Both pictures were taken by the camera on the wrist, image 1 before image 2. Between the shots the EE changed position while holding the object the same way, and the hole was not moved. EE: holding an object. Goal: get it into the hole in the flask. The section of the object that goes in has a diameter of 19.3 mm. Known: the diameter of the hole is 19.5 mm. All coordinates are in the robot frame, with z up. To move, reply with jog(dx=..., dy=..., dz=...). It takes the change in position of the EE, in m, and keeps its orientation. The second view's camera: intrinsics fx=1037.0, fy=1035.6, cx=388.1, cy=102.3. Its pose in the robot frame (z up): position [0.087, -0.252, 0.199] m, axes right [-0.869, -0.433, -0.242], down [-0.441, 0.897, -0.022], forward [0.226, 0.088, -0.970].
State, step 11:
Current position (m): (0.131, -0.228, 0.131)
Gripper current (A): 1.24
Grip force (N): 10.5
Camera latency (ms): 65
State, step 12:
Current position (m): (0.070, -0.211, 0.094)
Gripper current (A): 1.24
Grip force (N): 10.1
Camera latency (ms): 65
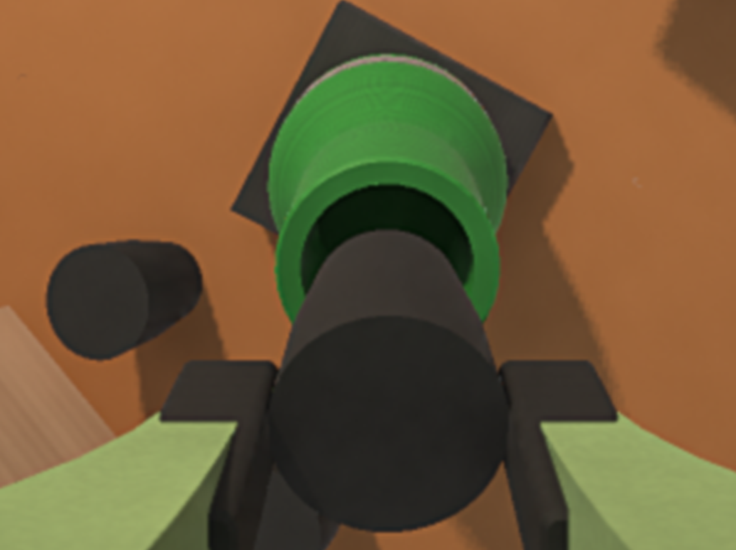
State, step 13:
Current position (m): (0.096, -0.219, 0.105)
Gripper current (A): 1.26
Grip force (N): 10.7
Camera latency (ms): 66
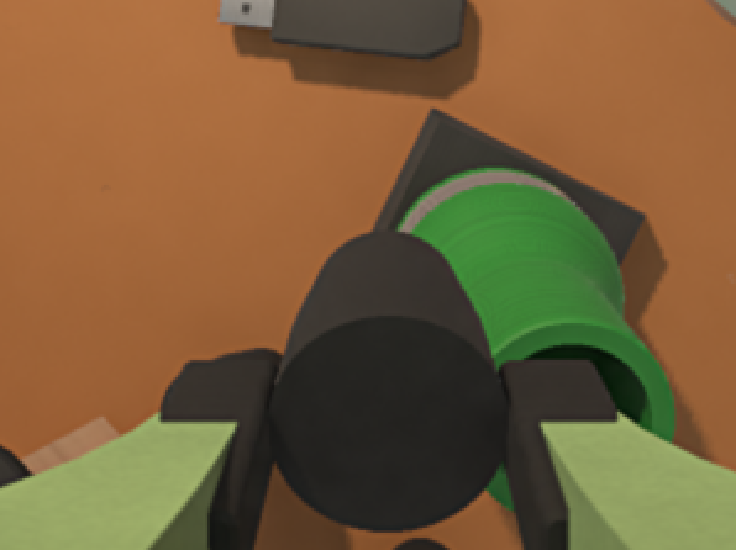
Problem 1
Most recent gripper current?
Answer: 1.26 A
